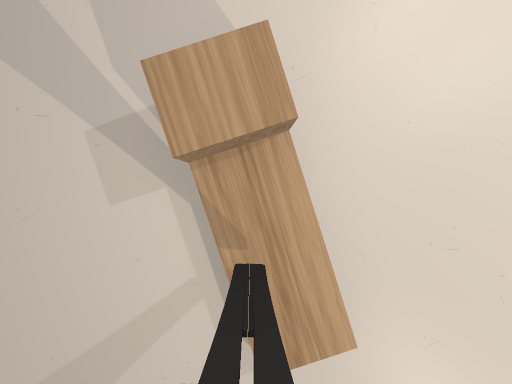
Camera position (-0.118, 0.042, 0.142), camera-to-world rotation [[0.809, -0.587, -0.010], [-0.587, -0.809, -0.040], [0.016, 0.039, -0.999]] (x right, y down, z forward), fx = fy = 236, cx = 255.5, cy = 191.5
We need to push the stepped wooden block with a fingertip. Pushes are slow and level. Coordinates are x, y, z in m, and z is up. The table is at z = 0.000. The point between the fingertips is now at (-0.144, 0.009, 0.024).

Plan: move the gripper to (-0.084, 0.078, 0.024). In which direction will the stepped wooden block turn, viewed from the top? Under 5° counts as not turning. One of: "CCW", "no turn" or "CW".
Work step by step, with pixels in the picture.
The push goes from (249, 266) to (266, 84).
In the picture, it goes mostly up.
The center of mass is at (253, 190).
The push's line passes through the center of mass.
Pushing up, through the center of mass, slides it with almost no turn.
Answer: no turn

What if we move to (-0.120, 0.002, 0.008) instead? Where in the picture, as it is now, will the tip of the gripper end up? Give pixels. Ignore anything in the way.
(291, 242)
